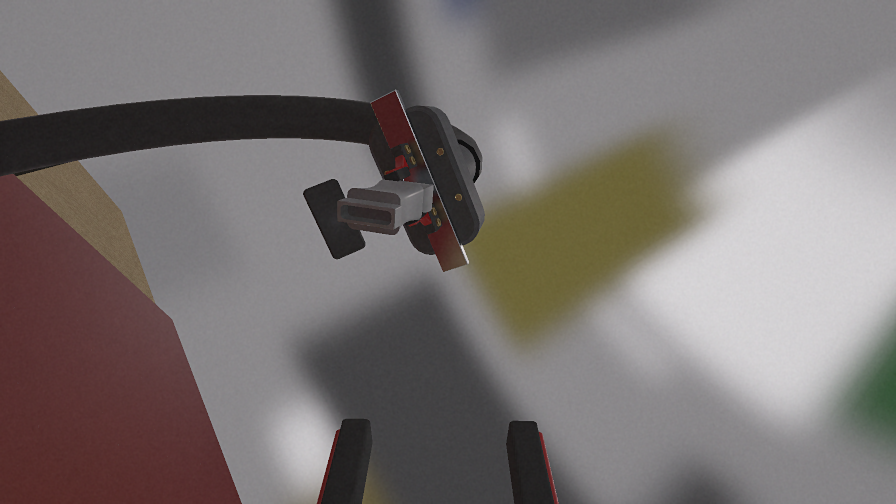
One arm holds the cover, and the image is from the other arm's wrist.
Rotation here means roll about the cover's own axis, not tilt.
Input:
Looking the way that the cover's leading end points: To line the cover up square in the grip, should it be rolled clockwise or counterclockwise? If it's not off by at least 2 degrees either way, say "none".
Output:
Clockwise

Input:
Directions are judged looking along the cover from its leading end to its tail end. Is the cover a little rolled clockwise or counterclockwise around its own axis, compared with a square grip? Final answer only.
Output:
Clockwise

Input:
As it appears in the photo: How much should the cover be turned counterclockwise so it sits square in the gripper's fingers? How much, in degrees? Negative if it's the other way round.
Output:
28
